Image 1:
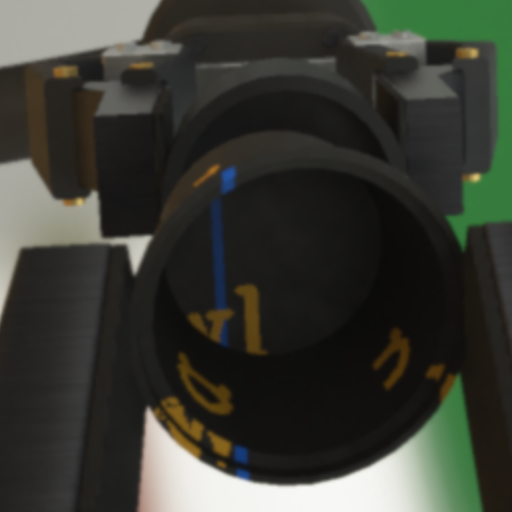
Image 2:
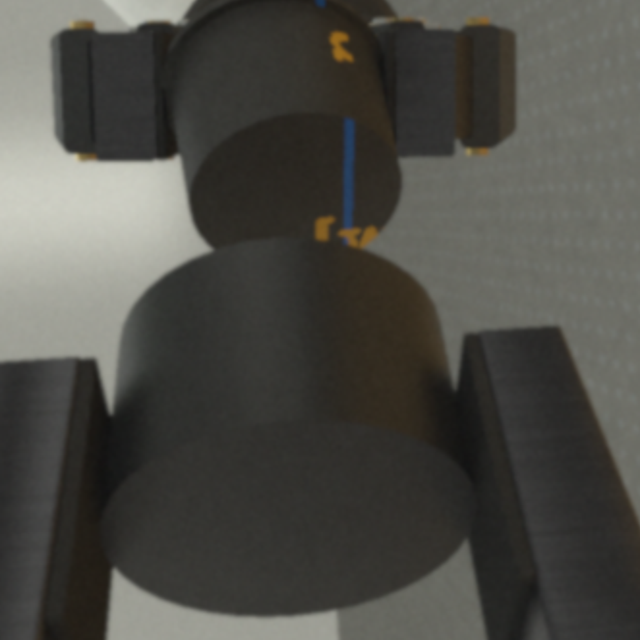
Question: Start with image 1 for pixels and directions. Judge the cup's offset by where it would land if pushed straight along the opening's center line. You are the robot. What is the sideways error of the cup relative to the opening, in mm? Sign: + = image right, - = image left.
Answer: -3.2 mm
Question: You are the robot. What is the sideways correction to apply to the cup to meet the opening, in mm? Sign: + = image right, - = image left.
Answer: +3.2 mm
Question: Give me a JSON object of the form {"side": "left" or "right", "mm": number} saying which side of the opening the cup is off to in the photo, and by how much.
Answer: {"side": "left", "mm": 3.2}
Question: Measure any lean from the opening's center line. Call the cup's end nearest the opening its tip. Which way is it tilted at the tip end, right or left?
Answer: left
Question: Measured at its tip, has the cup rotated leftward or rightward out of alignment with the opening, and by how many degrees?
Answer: Leftward, 5°
